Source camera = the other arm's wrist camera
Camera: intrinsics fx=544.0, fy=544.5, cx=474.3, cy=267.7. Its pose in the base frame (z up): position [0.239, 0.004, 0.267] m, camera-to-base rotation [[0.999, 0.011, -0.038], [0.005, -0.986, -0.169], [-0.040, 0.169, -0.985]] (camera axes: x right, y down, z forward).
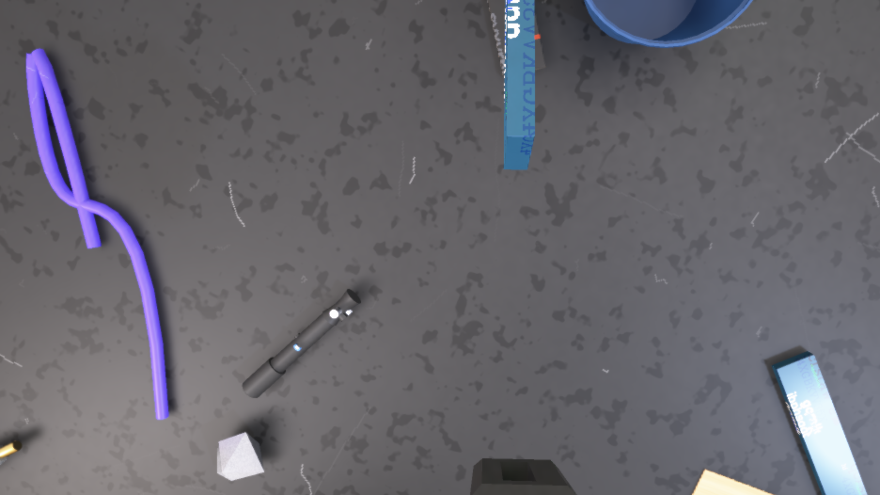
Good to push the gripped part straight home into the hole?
Yes. It's lined up and straight, so push it straight in.
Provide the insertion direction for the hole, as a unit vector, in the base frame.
[0.00, -0.94, 0.34]
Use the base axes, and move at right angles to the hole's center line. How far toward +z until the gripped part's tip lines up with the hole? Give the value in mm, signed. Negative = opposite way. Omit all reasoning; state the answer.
0.0
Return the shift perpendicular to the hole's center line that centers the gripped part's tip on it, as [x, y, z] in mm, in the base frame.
[0.0, 0.0, 0.0]
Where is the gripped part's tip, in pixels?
(518, 154)
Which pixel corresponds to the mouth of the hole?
(516, 470)
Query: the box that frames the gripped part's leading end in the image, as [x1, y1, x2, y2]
[503, 136, 534, 170]
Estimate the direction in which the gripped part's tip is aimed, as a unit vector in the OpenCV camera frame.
[-0.02, 0.98, -0.17]
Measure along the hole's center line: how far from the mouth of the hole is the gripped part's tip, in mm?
64.4 mm
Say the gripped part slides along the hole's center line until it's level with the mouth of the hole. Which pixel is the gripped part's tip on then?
(516, 470)
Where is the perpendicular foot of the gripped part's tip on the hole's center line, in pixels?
(518, 154)
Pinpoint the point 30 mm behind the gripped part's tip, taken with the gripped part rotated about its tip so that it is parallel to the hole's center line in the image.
(518, 27)
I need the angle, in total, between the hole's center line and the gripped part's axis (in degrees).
0.0°
